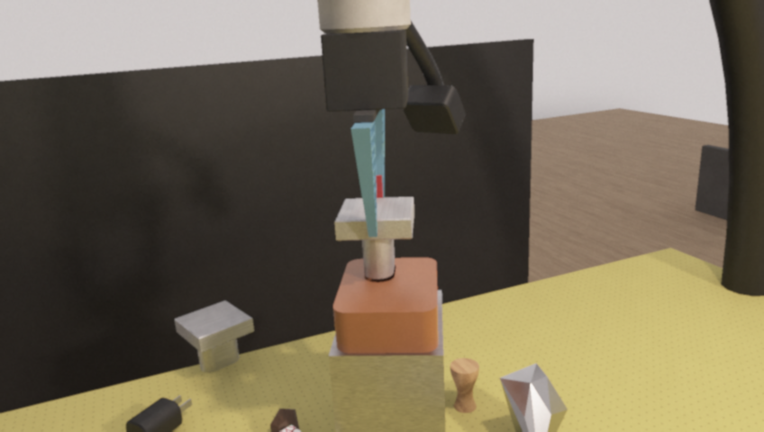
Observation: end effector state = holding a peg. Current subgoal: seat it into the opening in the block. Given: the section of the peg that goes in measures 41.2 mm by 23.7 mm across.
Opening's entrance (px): (380, 271)
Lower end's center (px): (379, 268)
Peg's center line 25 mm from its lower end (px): (378, 240)
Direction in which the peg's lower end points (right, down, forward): [0.06, 0.95, 0.31]
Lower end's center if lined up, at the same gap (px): (380, 268)
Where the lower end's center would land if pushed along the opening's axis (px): (379, 271)
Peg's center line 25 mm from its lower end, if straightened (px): (378, 240)
